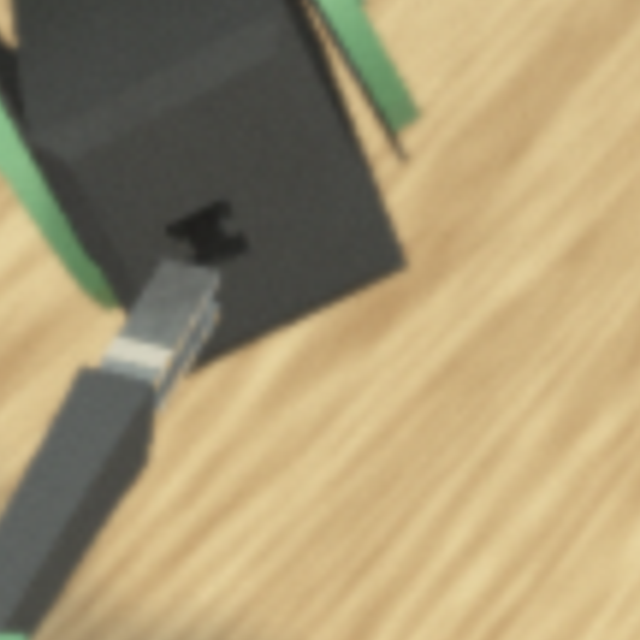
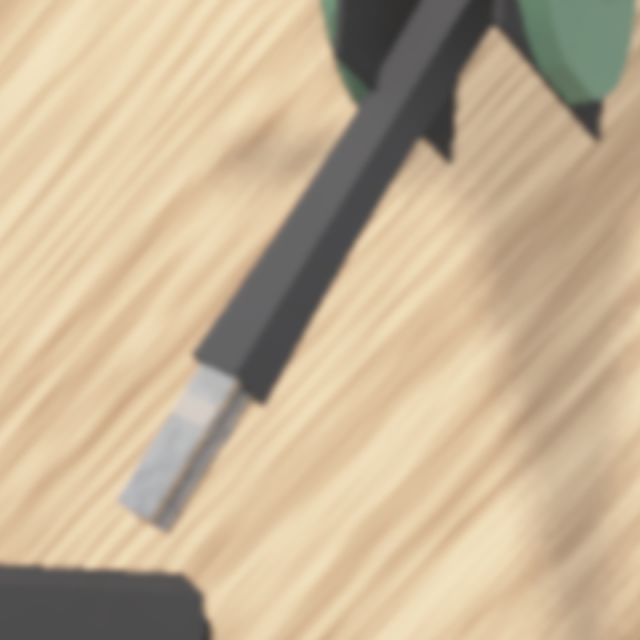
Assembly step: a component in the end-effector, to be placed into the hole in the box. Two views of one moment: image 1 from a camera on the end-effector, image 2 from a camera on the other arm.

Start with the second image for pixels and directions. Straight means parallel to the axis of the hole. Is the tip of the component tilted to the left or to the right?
The tip is tilted to the left.
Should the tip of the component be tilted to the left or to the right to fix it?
The tip should be tilted to the right.
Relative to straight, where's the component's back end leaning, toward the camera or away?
It's leaning toward the camera.
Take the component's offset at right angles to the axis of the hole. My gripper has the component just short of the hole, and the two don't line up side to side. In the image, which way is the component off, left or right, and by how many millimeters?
Right, 1.7 mm
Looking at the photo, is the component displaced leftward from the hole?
No
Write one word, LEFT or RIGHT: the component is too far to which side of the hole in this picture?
RIGHT
